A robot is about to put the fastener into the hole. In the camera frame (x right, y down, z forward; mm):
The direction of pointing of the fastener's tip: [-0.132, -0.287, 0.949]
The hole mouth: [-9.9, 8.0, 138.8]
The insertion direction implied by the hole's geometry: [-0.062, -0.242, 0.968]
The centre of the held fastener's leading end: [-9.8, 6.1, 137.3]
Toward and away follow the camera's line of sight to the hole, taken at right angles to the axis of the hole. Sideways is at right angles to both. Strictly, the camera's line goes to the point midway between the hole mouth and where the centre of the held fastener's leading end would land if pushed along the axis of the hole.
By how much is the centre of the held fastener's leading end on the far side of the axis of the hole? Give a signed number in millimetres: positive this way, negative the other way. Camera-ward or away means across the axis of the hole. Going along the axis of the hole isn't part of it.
-2.2
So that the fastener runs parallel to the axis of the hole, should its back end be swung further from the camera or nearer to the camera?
Nearer
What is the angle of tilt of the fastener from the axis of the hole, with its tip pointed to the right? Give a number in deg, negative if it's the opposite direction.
-4
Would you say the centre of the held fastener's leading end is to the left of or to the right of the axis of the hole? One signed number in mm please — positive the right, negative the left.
-0.1
